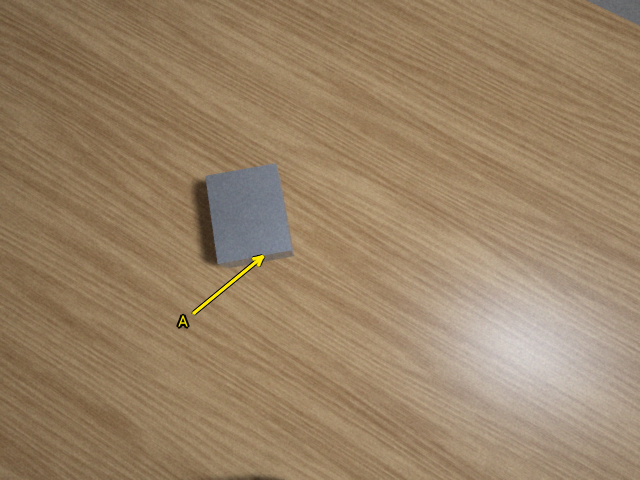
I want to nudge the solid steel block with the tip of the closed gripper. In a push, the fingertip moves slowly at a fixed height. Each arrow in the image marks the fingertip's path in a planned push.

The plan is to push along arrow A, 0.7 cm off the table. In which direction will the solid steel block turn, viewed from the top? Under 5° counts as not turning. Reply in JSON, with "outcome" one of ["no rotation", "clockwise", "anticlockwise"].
{"outcome": "anticlockwise"}

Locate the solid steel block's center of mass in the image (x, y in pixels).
(251, 217)
